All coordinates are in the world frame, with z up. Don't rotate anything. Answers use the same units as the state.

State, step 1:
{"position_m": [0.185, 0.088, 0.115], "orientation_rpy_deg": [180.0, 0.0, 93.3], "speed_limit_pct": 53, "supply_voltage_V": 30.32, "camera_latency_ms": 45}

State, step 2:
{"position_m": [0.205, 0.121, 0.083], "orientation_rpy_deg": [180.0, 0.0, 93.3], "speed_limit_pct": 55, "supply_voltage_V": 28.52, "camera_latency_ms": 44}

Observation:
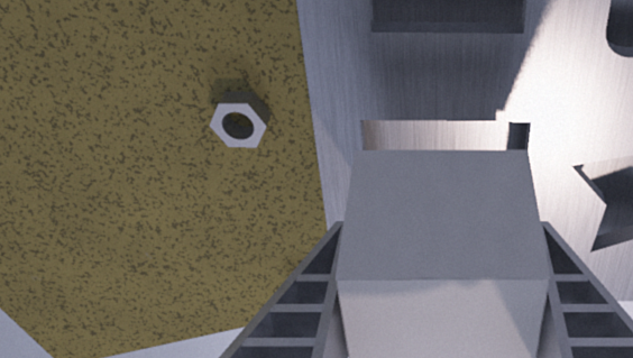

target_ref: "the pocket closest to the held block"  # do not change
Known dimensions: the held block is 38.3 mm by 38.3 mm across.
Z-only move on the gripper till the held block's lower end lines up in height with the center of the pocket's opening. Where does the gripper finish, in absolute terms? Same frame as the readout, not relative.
[0.205, 0.121, 0.057]
